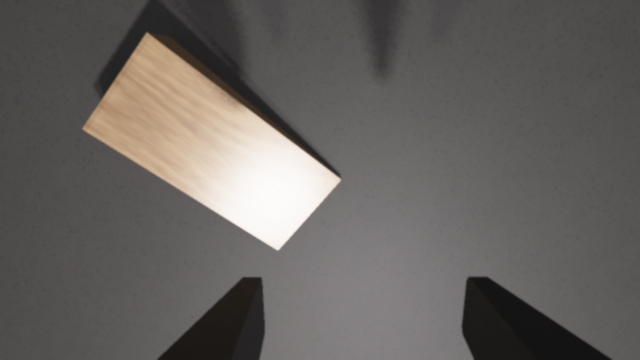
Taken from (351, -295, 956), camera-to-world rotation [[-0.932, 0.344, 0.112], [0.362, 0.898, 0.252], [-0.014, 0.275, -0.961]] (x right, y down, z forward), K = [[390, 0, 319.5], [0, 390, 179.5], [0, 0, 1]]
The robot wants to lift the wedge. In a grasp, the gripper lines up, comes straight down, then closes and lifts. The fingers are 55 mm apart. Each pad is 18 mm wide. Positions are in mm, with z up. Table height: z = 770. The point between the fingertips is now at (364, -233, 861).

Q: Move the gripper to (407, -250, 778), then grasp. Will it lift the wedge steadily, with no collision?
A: No.
